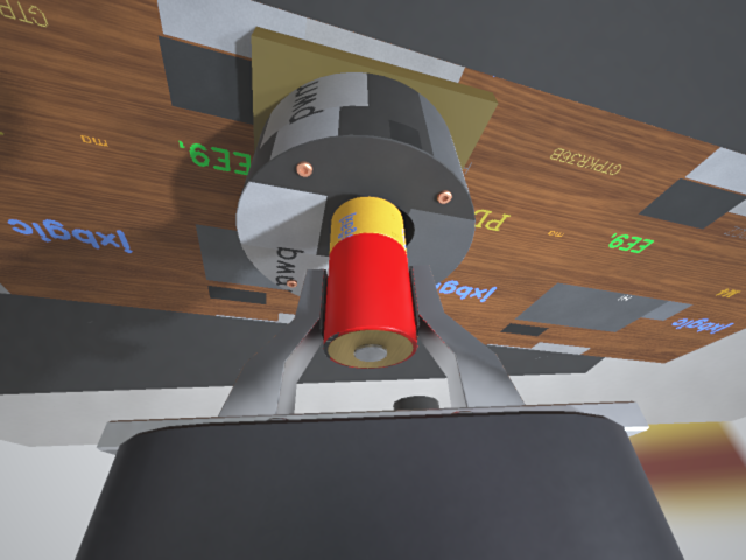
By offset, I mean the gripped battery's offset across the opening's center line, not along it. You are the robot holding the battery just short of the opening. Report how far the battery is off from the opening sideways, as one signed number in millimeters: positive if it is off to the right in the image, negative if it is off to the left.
-4.5 mm
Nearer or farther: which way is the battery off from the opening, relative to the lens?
Nearer
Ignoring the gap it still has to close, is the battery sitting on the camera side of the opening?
Yes
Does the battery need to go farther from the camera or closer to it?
Farther from the camera, by 10.9 mm.
